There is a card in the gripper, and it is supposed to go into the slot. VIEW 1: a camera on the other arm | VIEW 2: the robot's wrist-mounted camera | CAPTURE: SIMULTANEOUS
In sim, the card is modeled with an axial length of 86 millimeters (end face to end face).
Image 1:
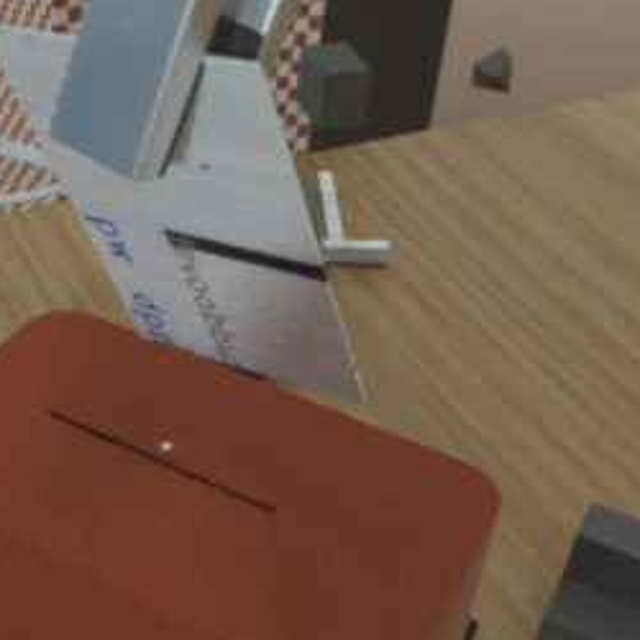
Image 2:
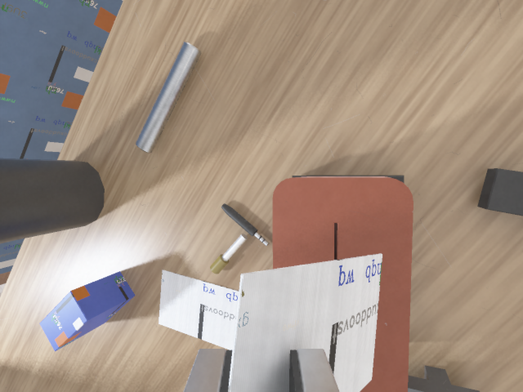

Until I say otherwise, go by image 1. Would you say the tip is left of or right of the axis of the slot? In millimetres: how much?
18 mm right
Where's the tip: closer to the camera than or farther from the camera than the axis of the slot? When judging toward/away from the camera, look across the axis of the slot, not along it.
farther
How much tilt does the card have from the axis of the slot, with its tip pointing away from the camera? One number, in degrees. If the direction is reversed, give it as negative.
15
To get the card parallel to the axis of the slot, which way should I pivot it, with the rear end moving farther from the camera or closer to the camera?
farther
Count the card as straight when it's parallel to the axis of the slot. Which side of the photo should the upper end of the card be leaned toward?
The right.
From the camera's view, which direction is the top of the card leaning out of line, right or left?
Left
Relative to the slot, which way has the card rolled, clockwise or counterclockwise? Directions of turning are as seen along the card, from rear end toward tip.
clockwise
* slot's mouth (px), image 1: (156, 458)
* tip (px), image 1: (248, 368)
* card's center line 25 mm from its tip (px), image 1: (215, 291)
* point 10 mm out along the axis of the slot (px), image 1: (157, 421)
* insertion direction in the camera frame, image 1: [-0.02, 0.78, 0.63]
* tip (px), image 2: (376, 315)
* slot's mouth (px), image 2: (335, 276)
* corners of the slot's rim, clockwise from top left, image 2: (334, 224), (337, 225), (336, 326), (333, 325)
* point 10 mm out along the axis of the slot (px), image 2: (332, 283)
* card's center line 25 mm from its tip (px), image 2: (351, 330)
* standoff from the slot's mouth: 15 mm
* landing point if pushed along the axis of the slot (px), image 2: (375, 300)
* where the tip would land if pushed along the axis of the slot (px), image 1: (242, 424)
